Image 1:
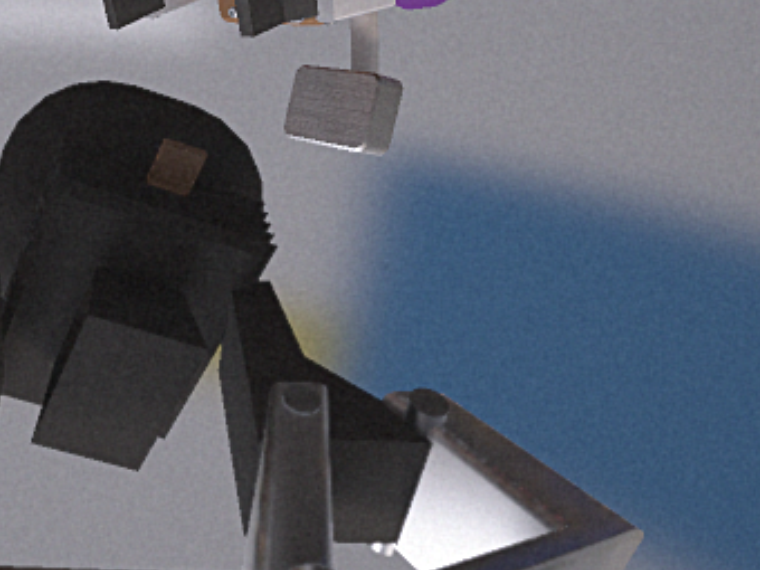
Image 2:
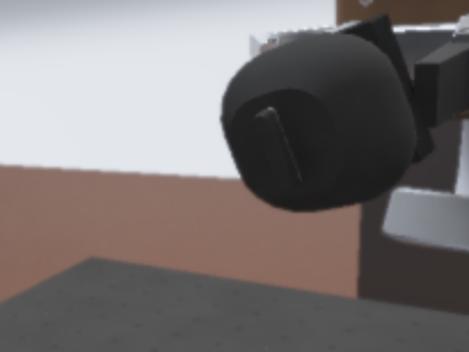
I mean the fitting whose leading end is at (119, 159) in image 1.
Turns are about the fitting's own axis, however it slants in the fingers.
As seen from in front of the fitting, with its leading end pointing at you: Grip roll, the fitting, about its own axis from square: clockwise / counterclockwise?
Counterclockwise
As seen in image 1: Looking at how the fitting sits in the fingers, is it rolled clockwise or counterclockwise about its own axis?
Clockwise
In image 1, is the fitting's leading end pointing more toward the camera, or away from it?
Away
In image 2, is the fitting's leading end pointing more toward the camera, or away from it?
Toward
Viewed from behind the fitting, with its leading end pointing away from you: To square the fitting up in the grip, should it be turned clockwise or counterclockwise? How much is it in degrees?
19° counterclockwise
